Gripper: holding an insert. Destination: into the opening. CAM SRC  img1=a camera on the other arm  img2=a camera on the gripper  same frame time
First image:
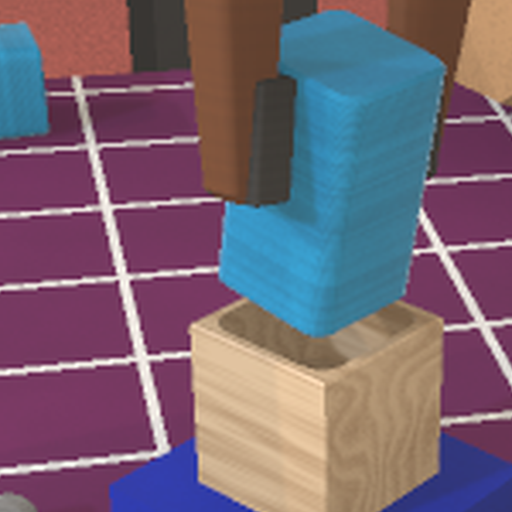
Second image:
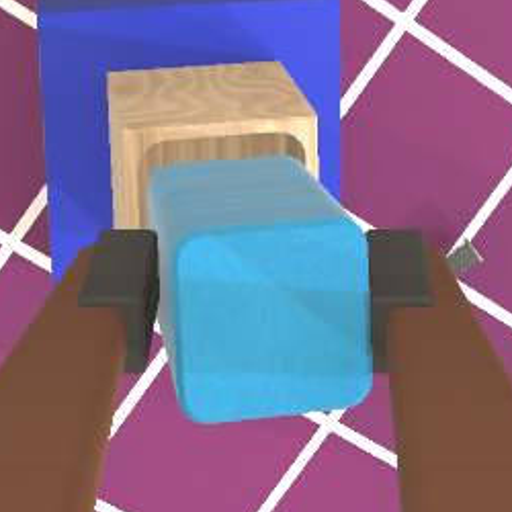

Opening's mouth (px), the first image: (317, 319)
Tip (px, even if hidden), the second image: (229, 237)

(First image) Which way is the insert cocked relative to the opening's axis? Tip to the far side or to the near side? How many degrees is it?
Far side, 5 degrees
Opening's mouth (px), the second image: (224, 215)
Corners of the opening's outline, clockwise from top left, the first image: (206, 322), (312, 269), (427, 316), (323, 376)
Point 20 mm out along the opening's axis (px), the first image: (316, 187)
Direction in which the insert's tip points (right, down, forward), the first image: [-0.18, 0.77, 0.61]
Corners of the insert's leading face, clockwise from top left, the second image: (150, 169), (300, 158), (306, 303), (158, 317)
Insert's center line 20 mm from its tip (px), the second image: (252, 280)
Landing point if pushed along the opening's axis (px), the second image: (224, 222)

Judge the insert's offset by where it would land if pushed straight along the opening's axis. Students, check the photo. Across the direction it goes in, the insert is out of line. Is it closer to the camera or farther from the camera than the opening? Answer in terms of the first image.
Farther
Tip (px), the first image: (312, 286)
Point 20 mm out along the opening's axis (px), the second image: (250, 280)
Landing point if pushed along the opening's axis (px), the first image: (312, 317)

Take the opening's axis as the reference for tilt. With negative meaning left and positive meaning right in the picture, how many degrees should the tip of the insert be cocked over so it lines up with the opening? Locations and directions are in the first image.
7°

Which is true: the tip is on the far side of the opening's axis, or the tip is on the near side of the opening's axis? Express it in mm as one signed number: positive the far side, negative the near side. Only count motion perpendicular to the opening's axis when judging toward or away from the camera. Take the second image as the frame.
1
